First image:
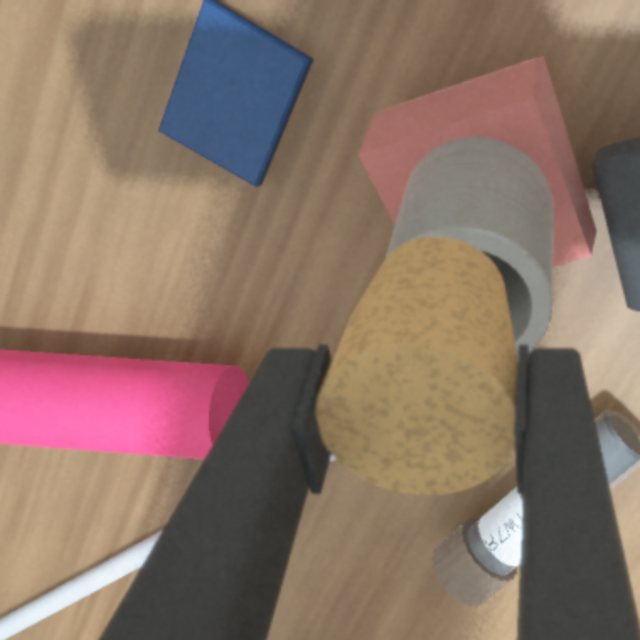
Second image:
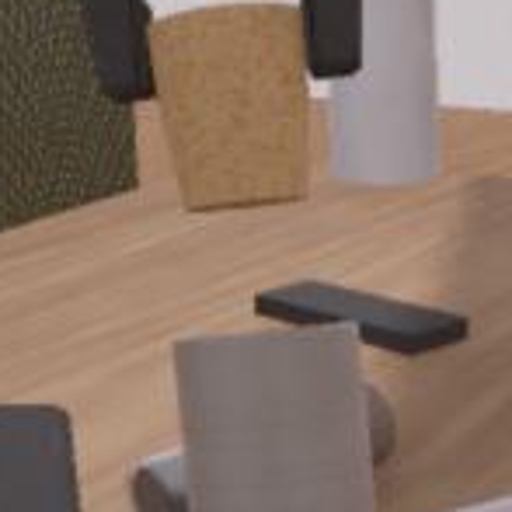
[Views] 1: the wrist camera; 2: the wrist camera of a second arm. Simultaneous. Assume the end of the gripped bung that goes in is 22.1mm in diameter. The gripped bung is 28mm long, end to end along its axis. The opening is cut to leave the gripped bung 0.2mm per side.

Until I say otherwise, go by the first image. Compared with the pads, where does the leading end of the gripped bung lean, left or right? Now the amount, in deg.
0.5° left

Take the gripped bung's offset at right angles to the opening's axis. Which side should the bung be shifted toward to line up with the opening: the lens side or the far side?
the far side

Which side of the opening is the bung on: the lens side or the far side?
the lens side

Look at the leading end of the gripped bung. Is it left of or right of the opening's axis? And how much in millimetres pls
4.0 mm left

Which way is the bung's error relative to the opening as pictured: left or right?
Left

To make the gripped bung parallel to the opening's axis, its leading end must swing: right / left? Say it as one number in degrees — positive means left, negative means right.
-0.4
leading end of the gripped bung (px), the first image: x=441, y=292
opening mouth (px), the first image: x=465, y=305
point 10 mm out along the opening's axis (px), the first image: x=460, y=341
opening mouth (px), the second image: x=264, y=330
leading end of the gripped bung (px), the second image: x=246, y=204
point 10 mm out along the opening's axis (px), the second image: x=258, y=267
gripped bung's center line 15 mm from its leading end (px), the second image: x=235, y=104
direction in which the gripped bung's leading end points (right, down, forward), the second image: [0.11, 0.99, 0.11]
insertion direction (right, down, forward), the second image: [0.10, 0.99, 0.11]
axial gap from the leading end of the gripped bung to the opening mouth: 18.8 mm
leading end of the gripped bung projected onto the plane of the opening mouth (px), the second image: x=260, y=331
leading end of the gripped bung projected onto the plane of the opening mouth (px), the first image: x=453, y=225

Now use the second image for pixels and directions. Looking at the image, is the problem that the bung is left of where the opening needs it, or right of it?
It's left of it.
